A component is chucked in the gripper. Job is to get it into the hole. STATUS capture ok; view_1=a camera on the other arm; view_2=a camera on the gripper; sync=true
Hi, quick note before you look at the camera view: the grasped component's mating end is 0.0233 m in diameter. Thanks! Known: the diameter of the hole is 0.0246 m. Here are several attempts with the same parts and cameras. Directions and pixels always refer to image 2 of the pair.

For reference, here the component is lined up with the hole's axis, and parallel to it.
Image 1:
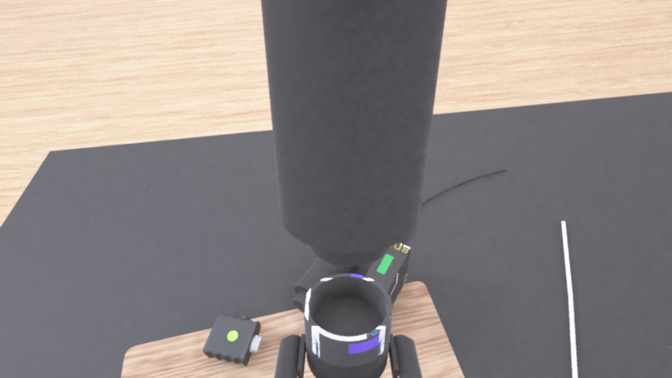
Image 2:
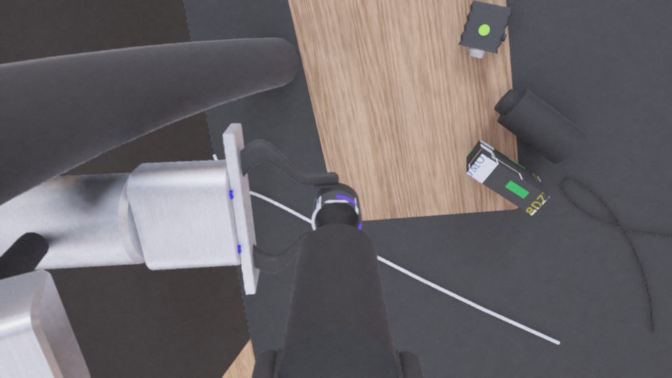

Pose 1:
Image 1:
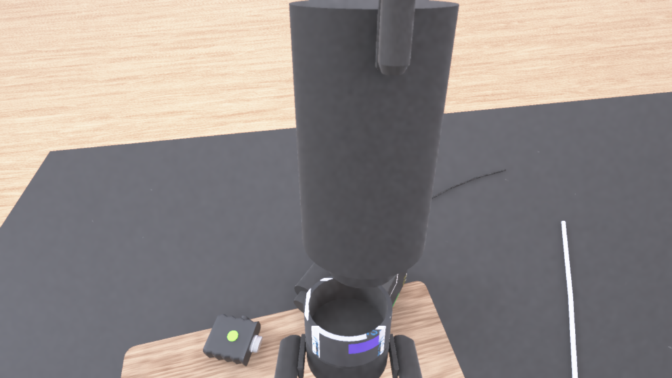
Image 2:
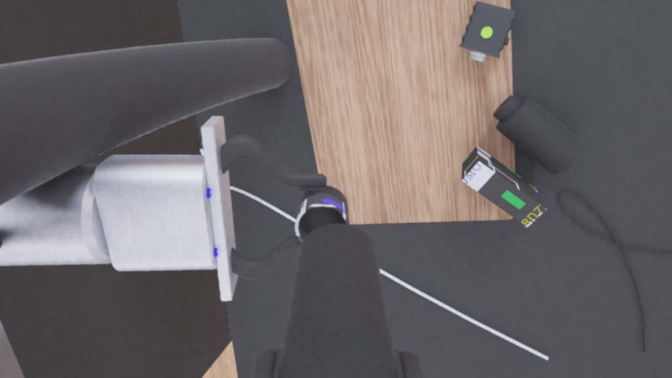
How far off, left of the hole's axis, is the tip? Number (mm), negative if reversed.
-8

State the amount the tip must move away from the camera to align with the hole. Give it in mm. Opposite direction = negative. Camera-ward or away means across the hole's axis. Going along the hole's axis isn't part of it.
-4

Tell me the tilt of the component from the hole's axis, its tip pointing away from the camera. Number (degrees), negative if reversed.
0.0

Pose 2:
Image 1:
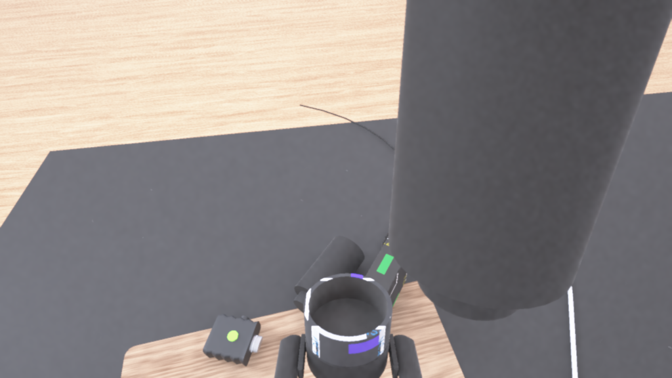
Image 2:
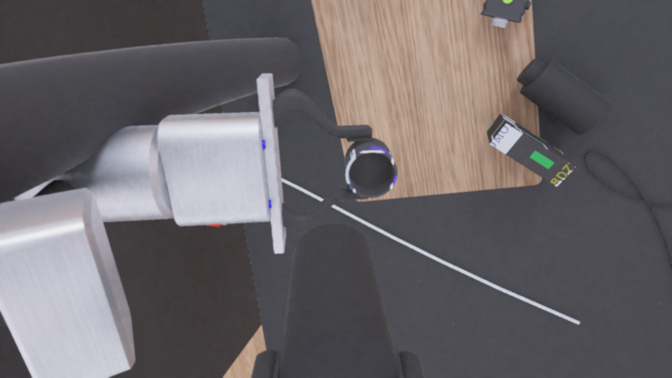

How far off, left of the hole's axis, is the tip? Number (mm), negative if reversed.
24

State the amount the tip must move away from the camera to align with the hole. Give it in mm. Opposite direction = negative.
-24

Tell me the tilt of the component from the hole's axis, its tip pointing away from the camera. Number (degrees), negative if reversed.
-0.3

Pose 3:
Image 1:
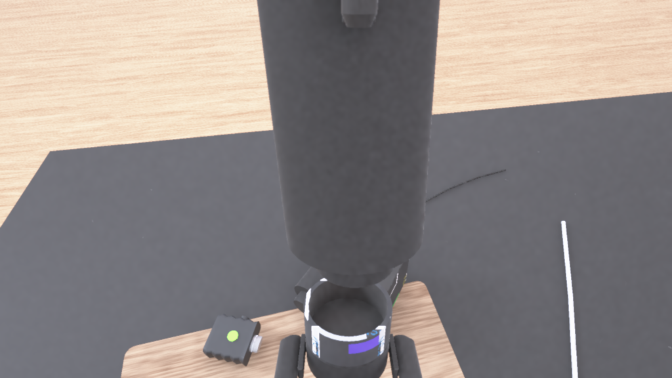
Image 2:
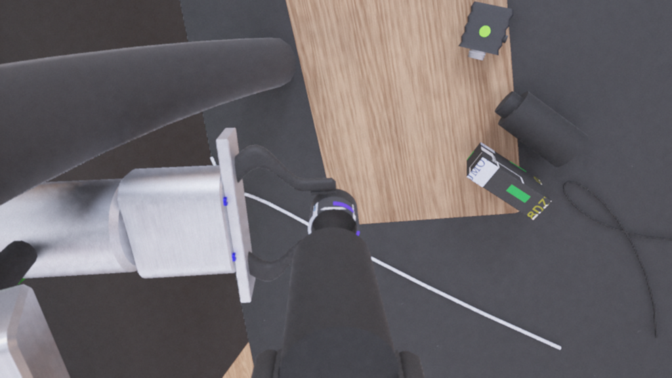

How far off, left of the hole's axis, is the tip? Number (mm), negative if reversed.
1

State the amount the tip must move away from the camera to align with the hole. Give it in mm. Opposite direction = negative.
-2

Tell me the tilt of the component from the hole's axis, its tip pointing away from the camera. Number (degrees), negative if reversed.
2.6

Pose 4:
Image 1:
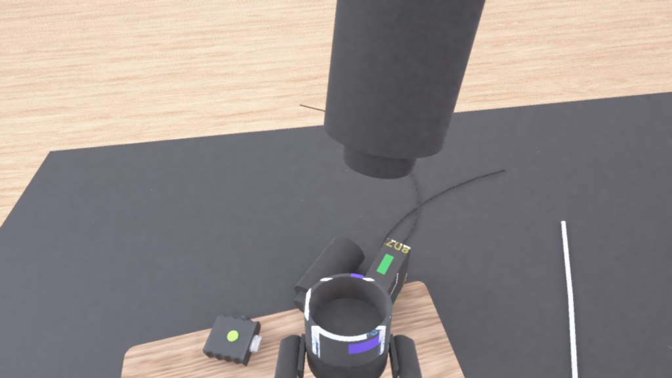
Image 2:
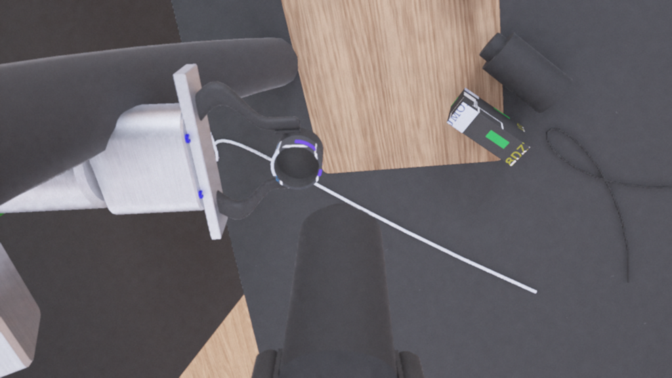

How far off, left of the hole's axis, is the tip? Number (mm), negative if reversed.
-25

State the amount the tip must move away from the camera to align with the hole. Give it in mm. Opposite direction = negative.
-6

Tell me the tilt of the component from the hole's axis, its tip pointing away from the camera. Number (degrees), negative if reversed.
-7.0
